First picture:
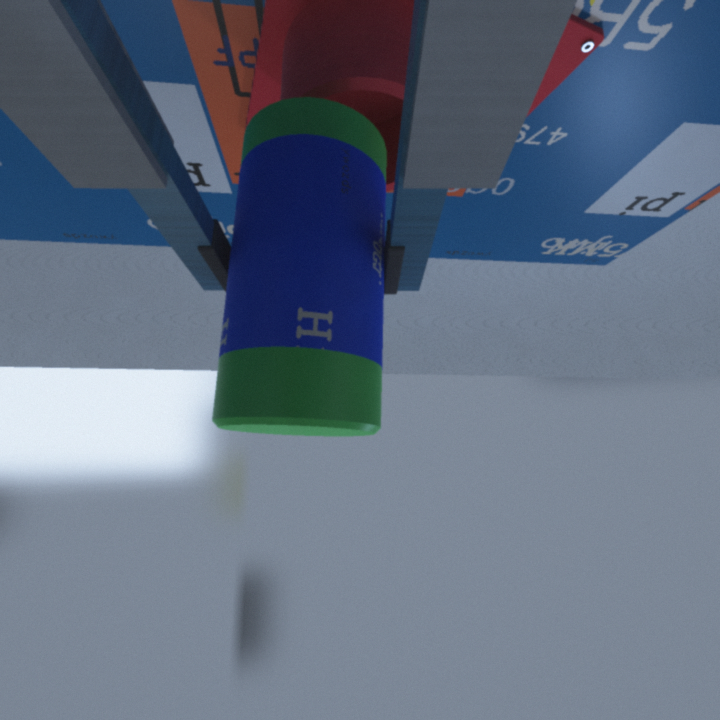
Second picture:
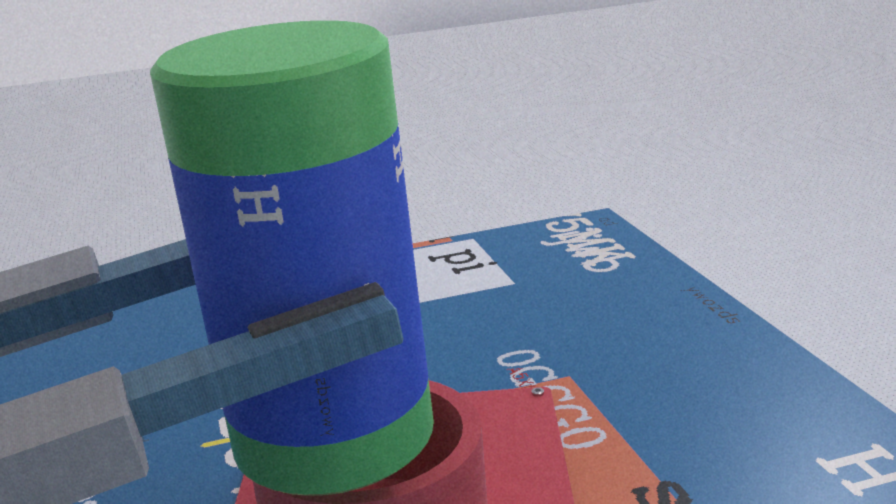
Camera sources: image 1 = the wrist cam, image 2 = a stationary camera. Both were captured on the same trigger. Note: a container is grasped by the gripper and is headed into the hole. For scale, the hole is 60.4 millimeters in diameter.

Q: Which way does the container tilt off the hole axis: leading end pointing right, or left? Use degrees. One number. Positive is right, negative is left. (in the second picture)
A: 1

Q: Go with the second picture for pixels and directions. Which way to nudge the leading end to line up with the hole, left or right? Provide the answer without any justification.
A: Right

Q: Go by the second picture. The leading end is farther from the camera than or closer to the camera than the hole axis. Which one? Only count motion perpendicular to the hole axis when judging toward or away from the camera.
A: Closer

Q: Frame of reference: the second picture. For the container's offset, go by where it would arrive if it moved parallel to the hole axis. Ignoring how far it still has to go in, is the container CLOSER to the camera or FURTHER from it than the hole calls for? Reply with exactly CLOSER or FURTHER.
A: CLOSER

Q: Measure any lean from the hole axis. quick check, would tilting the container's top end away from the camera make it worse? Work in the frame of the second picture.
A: no

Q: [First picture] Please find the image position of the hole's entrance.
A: (361, 146)

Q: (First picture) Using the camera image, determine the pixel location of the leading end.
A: (316, 151)

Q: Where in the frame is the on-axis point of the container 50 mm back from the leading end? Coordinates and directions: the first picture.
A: (309, 265)

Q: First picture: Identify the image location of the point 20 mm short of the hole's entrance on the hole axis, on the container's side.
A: (361, 187)

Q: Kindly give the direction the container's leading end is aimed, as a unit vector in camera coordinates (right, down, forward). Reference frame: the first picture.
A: [0.03, -0.97, 0.23]

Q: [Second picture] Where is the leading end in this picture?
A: (334, 436)

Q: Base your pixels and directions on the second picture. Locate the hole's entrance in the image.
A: (365, 433)

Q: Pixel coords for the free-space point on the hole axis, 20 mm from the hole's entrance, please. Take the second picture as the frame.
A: (357, 375)

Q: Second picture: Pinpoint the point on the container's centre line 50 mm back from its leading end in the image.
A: (308, 278)

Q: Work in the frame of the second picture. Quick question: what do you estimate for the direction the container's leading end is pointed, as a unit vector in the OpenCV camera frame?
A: [0.09, 0.91, 0.41]

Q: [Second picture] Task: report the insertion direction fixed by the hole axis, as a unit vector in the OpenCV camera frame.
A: [0.08, 0.92, 0.38]

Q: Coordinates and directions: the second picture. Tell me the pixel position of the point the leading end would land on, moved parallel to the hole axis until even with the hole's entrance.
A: (339, 475)

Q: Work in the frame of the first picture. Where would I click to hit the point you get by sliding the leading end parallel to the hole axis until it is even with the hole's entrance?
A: (317, 123)
